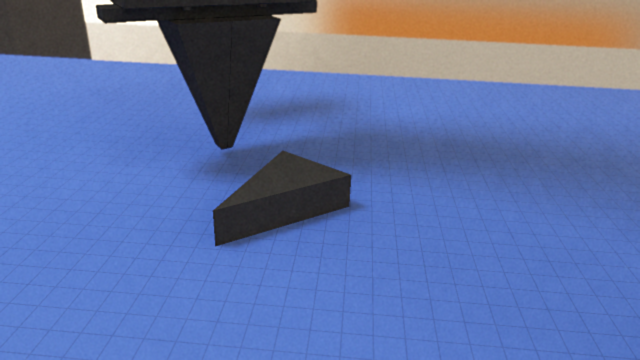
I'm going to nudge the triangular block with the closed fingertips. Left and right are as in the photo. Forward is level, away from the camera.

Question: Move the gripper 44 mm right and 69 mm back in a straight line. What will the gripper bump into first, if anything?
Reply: The triangular block
